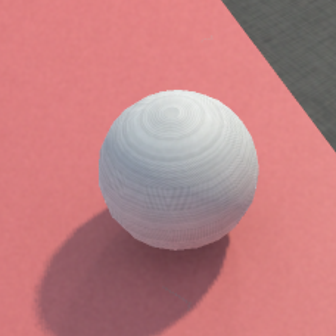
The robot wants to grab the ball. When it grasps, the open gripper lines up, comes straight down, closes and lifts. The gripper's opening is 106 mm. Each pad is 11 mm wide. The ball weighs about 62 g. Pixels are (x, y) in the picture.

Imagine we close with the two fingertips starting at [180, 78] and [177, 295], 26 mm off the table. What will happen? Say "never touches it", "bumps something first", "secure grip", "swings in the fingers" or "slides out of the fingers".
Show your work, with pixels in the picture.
Way in: clear.
The fingers overlap it by 32 mm from their tips.
Width at the pads: 58 mm
Once gripped, the pads press on it head-on.
Weight: about 62 g
Center of mass: [178, 170], 1 mm horizontally from the middle of where it's gripped
The pads can hold that.
Answer: secure grip
